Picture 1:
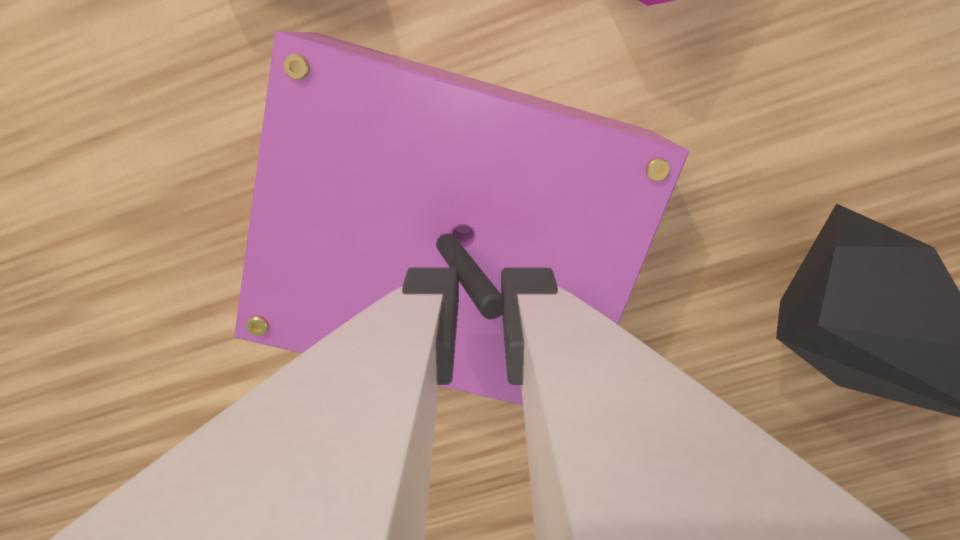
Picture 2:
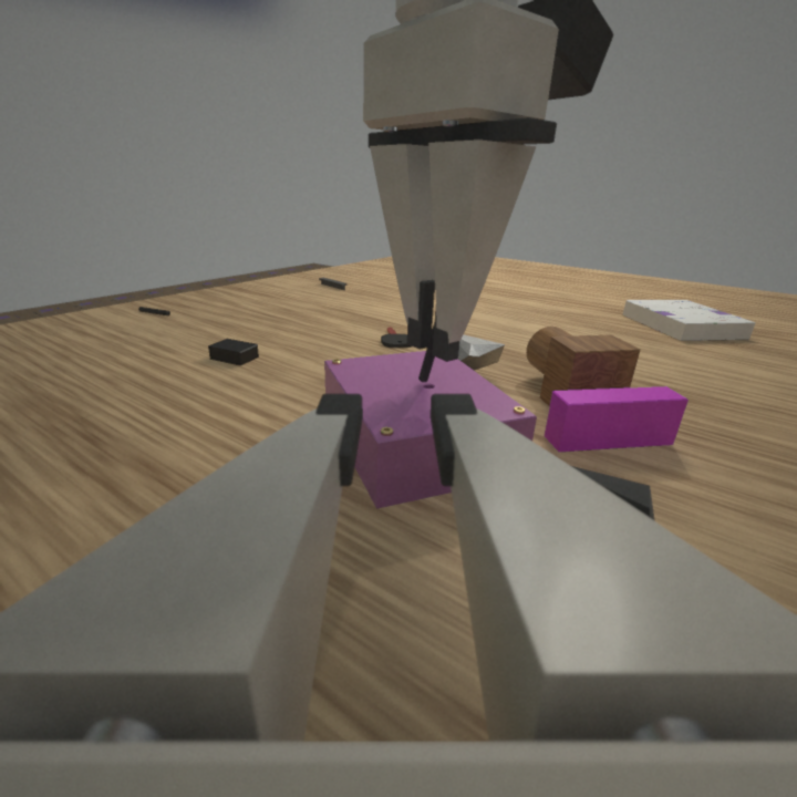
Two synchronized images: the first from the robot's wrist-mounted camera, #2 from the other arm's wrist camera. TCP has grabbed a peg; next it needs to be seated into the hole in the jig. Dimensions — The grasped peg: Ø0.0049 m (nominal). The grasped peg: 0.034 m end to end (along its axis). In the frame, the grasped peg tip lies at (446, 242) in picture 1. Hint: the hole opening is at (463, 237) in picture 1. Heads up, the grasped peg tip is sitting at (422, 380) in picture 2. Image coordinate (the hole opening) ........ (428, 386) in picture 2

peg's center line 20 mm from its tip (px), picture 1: (471, 277)
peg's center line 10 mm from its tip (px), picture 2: (427, 363)
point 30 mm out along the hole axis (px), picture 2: (433, 325)
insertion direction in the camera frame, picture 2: [-0.04, 0.90, 0.42]
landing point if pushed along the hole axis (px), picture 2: (422, 383)
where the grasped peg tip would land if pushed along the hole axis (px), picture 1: (446, 240)

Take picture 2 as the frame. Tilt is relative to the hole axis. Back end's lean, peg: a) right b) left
a

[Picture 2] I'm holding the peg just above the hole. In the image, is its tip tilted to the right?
No

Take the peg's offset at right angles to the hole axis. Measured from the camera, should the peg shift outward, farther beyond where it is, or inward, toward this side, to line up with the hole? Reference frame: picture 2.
Inward

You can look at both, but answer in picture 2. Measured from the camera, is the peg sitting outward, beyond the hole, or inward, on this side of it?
Outward

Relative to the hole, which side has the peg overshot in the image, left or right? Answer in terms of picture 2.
Left

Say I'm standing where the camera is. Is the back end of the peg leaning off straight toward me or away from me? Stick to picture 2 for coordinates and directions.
Toward

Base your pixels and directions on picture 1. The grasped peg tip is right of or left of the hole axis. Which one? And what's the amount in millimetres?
3.6 mm left

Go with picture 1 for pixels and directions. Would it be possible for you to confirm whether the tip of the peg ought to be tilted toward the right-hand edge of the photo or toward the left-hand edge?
It ought to be tilted toward the right-hand edge.
